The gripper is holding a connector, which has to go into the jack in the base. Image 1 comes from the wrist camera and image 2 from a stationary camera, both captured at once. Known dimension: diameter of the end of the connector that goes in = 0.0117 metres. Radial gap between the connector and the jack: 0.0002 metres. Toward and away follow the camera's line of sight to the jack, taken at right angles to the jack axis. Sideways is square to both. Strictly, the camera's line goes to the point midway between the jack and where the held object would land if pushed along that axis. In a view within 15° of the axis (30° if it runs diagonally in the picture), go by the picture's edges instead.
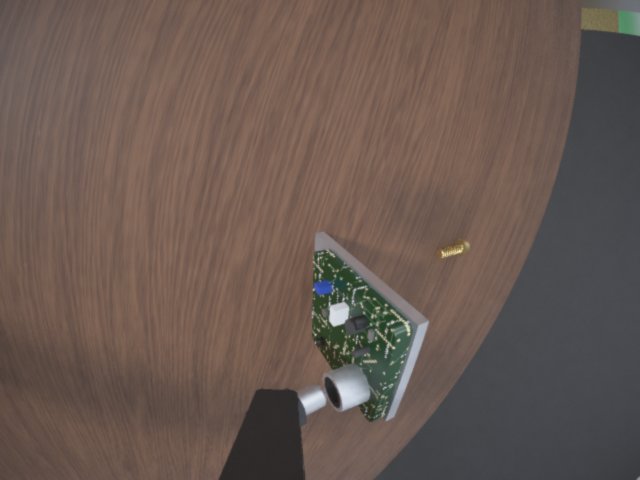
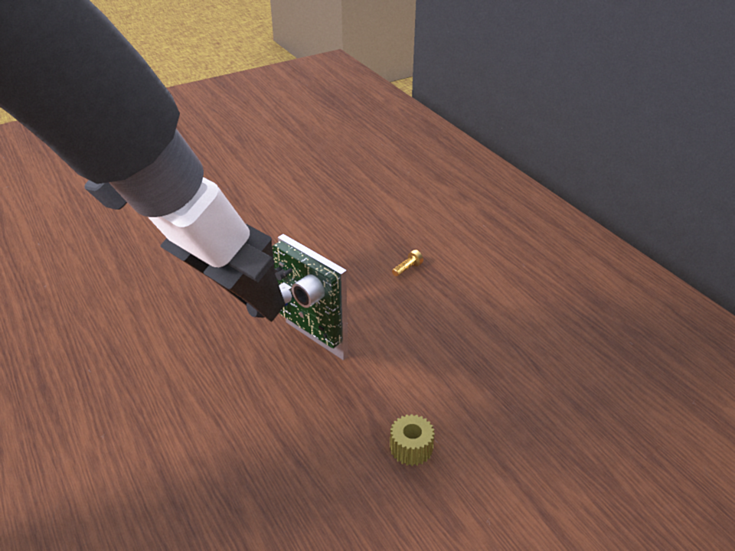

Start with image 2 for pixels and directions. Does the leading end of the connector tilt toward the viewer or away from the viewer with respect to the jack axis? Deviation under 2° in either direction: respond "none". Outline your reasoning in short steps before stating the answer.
Leading end at x=288, y=293
30 mm back along its center line: x=257, y=306
If it were straight, that would be at x=258, y=313
The difference has a component of 2.0 px toward the viewer
At about 0.61 px/mm, that's 2.0 / 0.61 = 3.3 mm
Its rear end leans asin(3.3 / 30) = 6° that way, so its leading end points away from the viewer
Answer: away

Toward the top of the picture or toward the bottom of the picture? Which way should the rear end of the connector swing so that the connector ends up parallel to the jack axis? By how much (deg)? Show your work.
Leading end at x=288, y=293
30 mm back along its center line: x=257, y=306
If it were straight, that would be at x=258, y=313
The difference has a component of 6.0 px toward the top of the picture
At about 1.35 px/mm, that's 6.0 / 1.35 = 4.4 mm
Its rear end leans asin(4.4 / 30) = 8° that way, so its leading end points toward the bottom of the picture
Answer: 8° down

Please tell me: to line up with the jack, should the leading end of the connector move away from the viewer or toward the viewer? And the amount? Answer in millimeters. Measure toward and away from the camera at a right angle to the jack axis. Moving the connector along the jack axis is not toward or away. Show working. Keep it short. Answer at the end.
Image 2: leading end at x=288, y=293, jack at x=301, y=295
Image 1: leading end at x=321, y=393, jack at x=332, y=392
Let g be the gap along the axis, d the offset away from image 2's camera, and s the offset downward in image 2
s ≈ -6.7 mm
In image 2 it looks 7.6 mm out along the axis: 0.86 g + 0.5 d = 7.6
In image 1 it looks -1.3 mm across the axis (down is positive): -0.98 d - 0.19 s = -1.3
Solving: g = 7.3 mm, d = 2.6 mm
Answer: 2.6 mm toward

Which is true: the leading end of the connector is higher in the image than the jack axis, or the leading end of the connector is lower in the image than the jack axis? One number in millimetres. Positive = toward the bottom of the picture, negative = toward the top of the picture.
-6.7

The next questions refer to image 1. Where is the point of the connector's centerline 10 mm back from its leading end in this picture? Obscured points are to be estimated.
x=302, y=402

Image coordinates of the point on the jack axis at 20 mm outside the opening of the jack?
x=293, y=405

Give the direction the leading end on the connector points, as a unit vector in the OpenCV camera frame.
[0.81, -0.18, 0.55]

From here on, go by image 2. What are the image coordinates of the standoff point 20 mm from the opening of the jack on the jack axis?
x=282, y=308

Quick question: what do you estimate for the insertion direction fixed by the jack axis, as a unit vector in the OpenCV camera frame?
[0.67, -0.47, 0.58]

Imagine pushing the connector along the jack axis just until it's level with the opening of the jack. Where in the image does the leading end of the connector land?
x=295, y=289

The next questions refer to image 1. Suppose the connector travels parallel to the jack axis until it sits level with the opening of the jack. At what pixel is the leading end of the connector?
x=335, y=388

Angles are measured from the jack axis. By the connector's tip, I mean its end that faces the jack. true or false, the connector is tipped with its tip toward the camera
false

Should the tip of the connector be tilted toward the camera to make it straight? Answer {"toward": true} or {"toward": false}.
{"toward": true}
